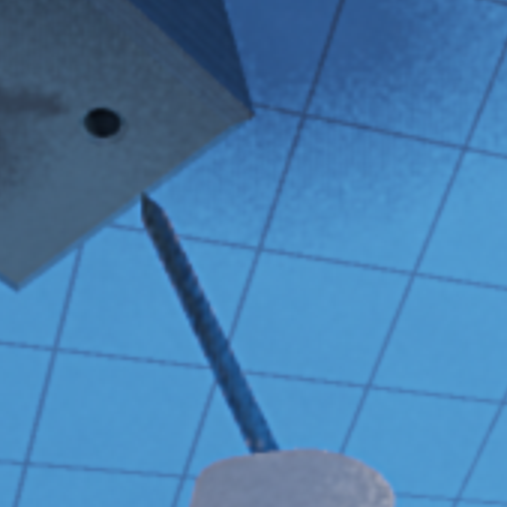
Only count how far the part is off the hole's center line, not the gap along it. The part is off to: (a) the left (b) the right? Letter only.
b
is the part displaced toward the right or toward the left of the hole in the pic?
toward the right
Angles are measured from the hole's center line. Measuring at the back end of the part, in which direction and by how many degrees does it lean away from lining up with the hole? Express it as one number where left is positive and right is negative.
-9°
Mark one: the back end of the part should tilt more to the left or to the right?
left
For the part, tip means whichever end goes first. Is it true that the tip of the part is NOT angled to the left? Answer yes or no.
no
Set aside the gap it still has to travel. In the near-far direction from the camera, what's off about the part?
It's too near the camera.
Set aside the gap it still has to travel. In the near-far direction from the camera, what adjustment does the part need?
Move it farther from the camera.
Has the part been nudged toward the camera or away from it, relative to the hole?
Toward it
